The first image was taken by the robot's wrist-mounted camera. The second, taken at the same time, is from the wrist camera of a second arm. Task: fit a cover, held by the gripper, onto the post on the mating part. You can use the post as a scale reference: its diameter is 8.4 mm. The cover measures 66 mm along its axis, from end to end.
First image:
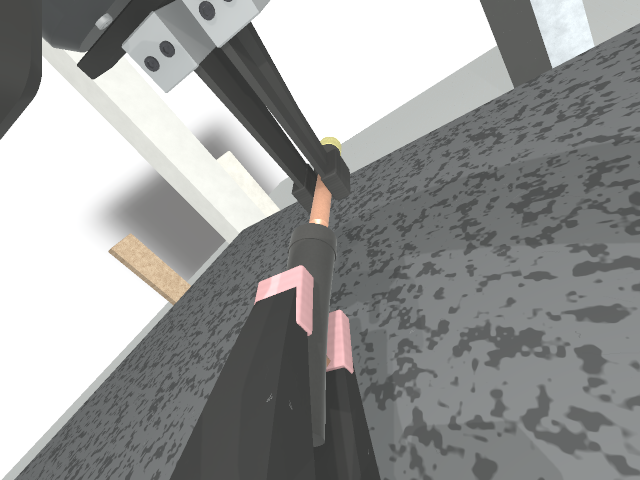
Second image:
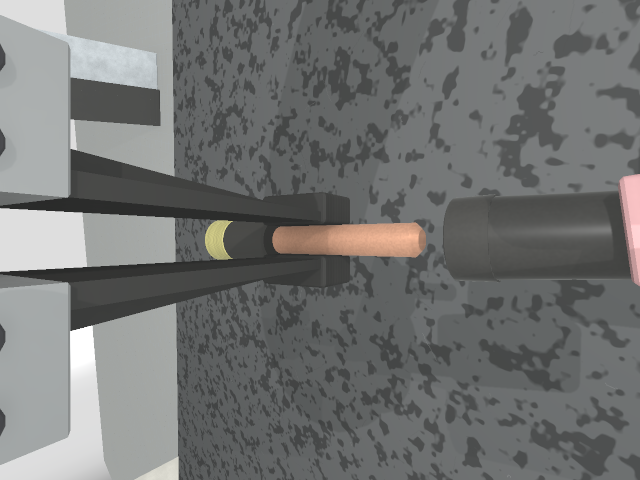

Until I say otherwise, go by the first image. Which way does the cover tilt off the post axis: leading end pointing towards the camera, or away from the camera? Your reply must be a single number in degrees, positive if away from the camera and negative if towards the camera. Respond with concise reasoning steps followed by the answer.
If it were straight, the cover would be seen about 45° from end-on
It's seen about 43° from end-on
Its tail end leans 45 - 43 = 2° towards the camera, so its leading end points away from the camera
=> 2

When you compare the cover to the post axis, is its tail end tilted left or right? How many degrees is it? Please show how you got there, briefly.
Leading end at (314, 240)
10 mm back along its center line: (311, 258)
If it were straight, that would be at (311, 259)
The difference has a component of 0.3 px right
At about 2.69 px/mm, that's 0.3 / 2.69 = 0.1 mm
Its tail end leans asin(0.1 / 10) = 1° that way, so its leading end points left
=> right, 1°

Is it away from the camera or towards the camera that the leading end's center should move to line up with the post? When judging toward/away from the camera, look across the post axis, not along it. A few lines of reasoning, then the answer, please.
The first image: leading end at (314, 240), post at (317, 229)
The second image: leading end at (456, 239), post at (422, 239)
Let g be the gap along the axis, d the offset away from the first image's camera, and s the offset to the right in the first image
s ≈ -0.9 mm
In the first image it looks 4.6 mm out along the axis: 0.67 g + 0.74 d = 4.6
In the second image it looks 7.3 mm out along the axis: 0.93 g + 0.28 d + 0.22 s = 7.3
Solving: g = 8.5 mm, d = -1.5 mm
=> away
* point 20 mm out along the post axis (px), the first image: (312, 265)
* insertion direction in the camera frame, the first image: [0.09, -0.69, 0.71]
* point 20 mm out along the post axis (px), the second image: (516, 239)
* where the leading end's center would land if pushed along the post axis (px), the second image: (419, 239)
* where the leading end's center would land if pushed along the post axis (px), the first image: (316, 226)

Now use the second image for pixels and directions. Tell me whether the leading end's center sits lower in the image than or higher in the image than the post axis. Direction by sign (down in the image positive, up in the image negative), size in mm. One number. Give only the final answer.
-0.2

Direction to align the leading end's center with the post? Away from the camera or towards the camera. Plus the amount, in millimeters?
away, 1.7 mm

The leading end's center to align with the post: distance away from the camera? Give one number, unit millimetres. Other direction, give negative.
1.7
